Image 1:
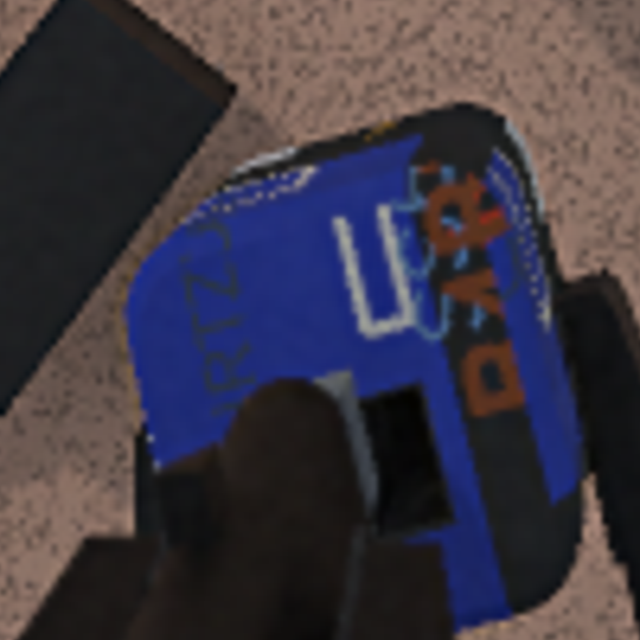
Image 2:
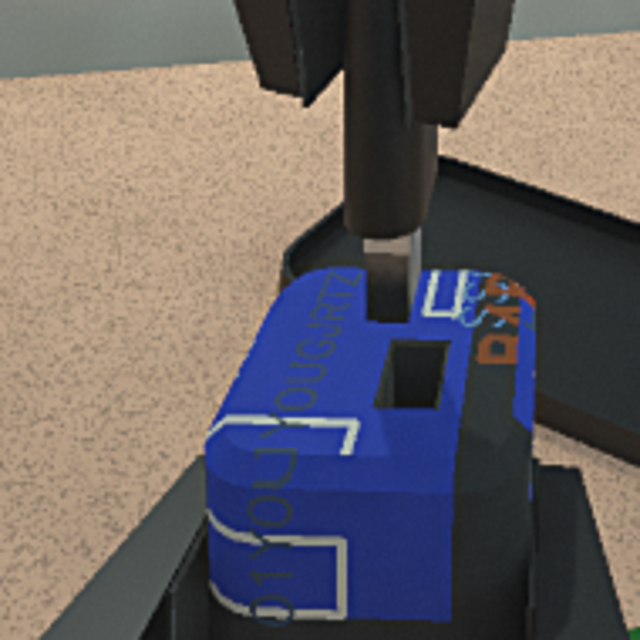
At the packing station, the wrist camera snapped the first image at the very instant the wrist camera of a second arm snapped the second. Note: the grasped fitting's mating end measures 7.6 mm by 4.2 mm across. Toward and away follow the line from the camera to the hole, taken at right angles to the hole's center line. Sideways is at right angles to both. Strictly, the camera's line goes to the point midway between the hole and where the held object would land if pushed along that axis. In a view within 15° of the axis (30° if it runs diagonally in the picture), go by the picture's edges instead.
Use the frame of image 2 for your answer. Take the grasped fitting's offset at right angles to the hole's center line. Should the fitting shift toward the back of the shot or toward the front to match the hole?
Toward the front
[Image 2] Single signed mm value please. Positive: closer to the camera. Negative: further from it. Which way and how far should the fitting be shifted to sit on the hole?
4.7
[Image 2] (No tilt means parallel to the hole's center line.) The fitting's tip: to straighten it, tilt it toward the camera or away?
Toward, by 3°.
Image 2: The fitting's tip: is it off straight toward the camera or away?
Away, by 3°.
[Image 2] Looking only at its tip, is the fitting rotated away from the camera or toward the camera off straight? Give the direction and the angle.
Away from the camera, 3°
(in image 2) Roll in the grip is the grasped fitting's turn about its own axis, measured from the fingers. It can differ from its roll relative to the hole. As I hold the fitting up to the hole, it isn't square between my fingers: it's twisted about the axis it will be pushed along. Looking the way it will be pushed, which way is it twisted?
Counterclockwise
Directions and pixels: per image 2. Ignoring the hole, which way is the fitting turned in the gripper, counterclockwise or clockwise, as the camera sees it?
It's turned counterclockwise in the gripper.
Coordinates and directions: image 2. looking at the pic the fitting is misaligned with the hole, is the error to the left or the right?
to the left
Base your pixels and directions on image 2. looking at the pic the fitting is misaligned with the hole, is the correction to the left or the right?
to the right
